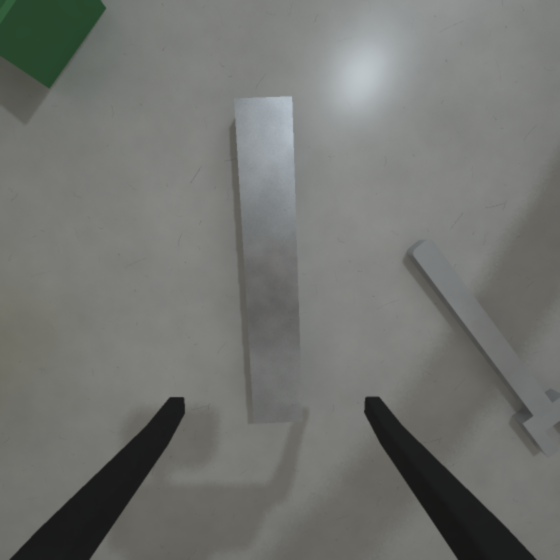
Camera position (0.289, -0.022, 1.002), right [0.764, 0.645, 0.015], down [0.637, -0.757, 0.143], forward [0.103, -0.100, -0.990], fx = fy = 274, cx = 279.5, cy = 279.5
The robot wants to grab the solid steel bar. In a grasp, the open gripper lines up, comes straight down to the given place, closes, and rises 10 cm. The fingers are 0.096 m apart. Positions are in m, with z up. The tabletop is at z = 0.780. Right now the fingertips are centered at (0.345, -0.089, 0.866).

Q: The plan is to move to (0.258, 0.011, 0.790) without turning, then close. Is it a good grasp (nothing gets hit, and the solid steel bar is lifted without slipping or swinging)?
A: No.

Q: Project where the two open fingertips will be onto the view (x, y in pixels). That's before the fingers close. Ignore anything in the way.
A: (207, 177) and (336, 178)

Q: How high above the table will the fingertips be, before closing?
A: 0.010 m
